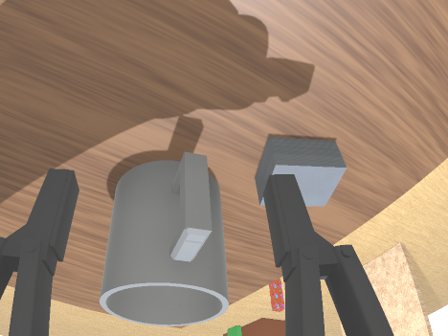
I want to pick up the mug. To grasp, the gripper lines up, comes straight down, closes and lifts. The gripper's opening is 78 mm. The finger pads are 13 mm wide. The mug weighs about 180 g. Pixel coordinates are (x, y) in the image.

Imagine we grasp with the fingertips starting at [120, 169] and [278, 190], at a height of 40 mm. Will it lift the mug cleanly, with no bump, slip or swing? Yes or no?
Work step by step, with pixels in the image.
Way in: clear.
The fingers overlap it by 28 mm from their tips.
Width at the pads: 11 mm
Once gripped, the pads press on it head-on.
Weight: about 180 g
Center of mass: [168, 234], 56 mm horizontally from the middle of where it's gripped
The pads can hold that.
Answer: Yes
